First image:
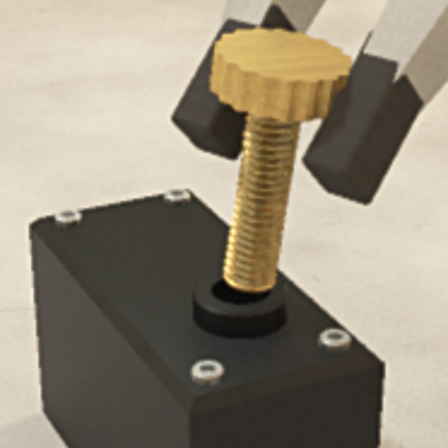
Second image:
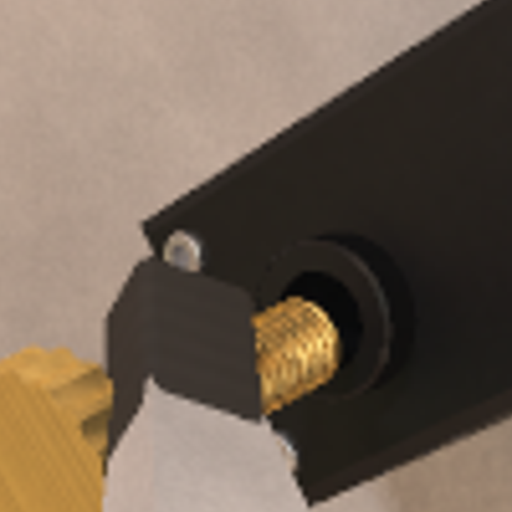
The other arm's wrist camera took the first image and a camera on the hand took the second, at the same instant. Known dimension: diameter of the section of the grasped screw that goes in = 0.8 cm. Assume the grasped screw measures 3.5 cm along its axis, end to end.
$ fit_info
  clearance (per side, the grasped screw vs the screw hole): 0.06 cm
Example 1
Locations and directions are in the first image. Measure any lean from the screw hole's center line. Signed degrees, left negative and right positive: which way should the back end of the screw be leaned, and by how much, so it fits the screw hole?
-7°
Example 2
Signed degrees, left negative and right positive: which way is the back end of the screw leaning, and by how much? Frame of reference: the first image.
+7°
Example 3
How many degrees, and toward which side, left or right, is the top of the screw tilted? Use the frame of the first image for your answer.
7 degrees, right
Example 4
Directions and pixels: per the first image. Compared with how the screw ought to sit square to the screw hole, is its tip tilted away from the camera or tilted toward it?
Away from the camera
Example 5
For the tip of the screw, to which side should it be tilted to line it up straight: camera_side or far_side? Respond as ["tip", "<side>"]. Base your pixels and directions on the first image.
["tip", "camera_side"]
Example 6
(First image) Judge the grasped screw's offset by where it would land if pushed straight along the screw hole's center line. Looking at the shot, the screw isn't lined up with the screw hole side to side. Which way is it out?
Right
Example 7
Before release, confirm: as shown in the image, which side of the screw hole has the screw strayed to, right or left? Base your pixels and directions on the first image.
Right
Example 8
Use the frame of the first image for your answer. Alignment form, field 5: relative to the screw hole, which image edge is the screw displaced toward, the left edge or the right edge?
Right edge
